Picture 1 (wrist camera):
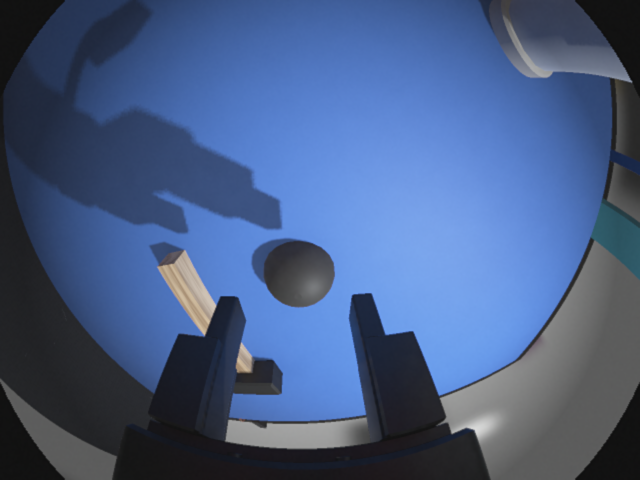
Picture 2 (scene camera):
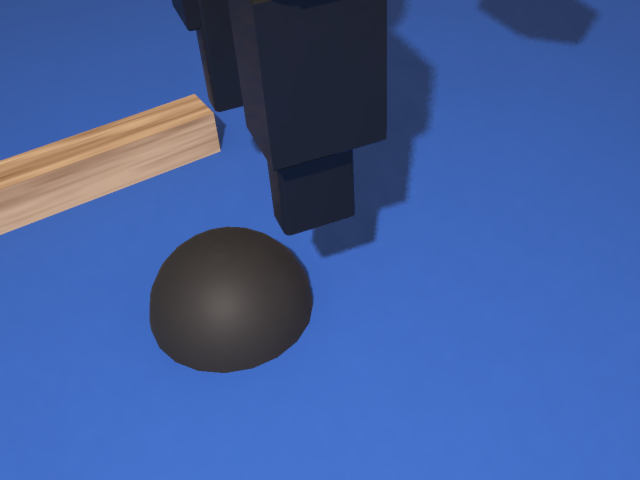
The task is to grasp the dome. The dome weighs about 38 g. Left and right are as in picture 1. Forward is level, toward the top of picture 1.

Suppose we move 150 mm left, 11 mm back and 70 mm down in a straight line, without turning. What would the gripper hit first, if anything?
The mallet
